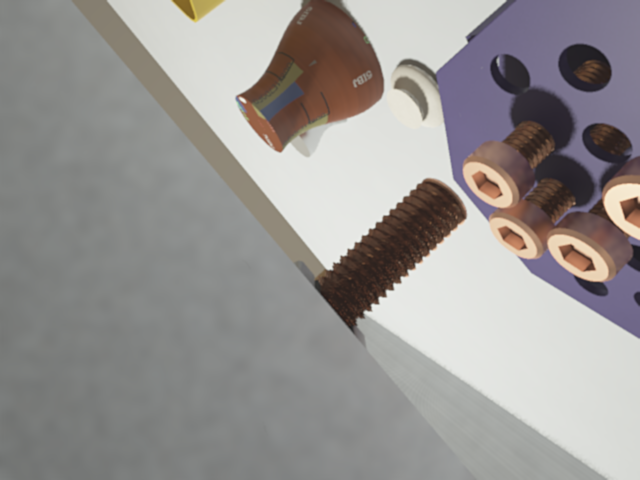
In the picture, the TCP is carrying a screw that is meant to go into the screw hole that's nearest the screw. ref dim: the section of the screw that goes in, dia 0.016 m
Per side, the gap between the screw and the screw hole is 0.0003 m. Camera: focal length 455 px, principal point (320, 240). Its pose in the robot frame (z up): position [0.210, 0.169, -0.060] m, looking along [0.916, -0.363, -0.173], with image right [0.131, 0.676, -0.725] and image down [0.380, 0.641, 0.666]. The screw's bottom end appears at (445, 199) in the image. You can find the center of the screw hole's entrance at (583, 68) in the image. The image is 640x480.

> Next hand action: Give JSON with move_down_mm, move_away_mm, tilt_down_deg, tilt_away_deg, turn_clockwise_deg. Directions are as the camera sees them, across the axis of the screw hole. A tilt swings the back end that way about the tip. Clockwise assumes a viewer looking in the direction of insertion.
{"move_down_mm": 0.6, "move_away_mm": 5.2, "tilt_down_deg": 0, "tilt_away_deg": 0, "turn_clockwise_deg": 0}
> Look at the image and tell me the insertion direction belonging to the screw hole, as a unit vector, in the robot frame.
[0.00, 0.00, -1.00]
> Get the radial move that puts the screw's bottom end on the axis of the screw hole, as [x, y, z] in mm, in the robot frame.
[5.2, -0.7, 0.0]
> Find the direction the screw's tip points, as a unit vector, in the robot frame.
[0.00, 0.01, -1.00]
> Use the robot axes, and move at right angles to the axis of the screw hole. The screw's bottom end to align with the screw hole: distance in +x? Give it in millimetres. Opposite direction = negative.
5.2
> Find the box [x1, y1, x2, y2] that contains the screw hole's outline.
[558, 43, 611, 92]
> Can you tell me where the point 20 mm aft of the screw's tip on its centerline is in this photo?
(391, 249)
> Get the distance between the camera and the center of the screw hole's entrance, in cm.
16.5 cm
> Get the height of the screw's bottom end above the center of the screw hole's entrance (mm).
62.8 mm
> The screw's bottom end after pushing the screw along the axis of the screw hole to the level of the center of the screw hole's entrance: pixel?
(593, 56)
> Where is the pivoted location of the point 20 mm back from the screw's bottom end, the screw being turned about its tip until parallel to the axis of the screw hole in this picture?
(392, 249)
